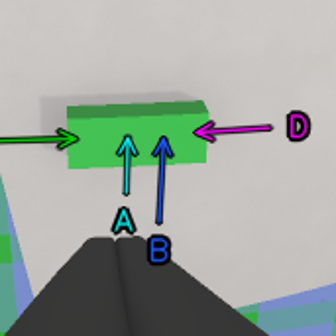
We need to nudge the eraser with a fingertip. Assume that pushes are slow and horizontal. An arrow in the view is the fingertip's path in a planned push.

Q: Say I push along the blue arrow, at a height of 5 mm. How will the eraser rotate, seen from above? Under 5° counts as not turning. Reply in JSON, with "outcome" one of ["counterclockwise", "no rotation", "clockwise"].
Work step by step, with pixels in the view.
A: The push goes from (159, 222) to (163, 139).
In the view, it goes mostly up.
The center of mass is at (136, 134).
The push's line passes right of the center of mass.
Pushing up, right of the center of mass, turns it counterclockwise.
Answer: {"outcome": "counterclockwise"}
